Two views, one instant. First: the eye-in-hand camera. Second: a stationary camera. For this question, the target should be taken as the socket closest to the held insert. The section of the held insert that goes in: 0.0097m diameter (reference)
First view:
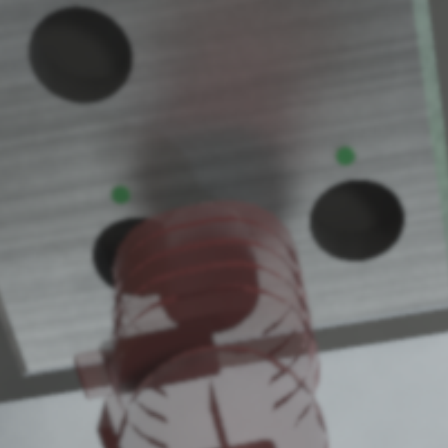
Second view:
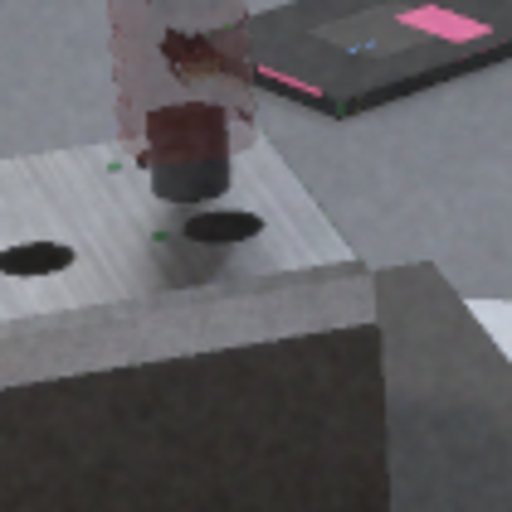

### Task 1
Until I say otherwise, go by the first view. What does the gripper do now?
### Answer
Tilt the held insert's rear end 5° left, pivoting on its tip. Shift the held insert 7 mm left and 4 mm away from the camera. Then slide it straight in.
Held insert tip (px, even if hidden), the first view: [205, 242]
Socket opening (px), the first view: [139, 257]
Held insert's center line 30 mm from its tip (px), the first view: [221, 434]
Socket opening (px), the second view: [222, 226]
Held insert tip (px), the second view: [192, 190]
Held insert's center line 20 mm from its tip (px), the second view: [178, 26]
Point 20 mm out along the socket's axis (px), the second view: [211, 66]
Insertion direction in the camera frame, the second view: [0.08, 0.81, 0.58]
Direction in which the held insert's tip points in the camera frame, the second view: [0.08, 0.85, 0.51]
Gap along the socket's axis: 2 mm
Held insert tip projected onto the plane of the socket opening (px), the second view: [193, 206]
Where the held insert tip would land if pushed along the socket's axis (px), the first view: [206, 232]
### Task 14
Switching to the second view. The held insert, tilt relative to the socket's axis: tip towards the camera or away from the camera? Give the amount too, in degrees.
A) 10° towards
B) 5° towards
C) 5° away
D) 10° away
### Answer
B
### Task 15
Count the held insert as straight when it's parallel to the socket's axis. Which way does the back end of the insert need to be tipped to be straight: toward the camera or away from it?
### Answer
The back end needs to be tipped toward the camera.
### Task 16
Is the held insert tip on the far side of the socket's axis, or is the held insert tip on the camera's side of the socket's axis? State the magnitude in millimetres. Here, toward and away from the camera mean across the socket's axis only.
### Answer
Far side, 7 mm
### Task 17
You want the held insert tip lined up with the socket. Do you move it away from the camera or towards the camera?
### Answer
Towards
